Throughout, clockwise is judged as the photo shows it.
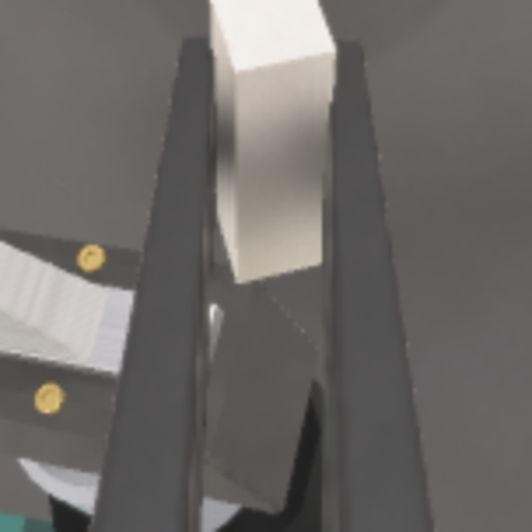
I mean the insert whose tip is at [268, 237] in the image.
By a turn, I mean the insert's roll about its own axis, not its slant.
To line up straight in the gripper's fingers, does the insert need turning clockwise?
yes
